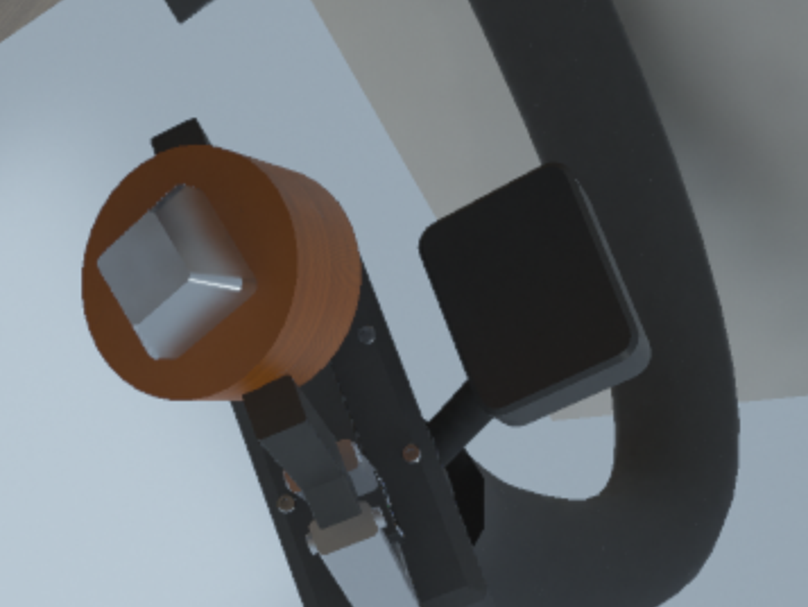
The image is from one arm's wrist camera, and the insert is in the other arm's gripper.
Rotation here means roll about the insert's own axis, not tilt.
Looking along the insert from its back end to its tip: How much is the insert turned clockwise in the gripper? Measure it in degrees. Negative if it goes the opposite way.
8
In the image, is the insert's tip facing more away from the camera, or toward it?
toward
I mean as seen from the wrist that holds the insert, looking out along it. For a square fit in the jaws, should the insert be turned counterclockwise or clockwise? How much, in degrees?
8° counterclockwise
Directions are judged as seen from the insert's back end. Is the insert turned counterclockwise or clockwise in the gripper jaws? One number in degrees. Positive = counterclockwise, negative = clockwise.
-8
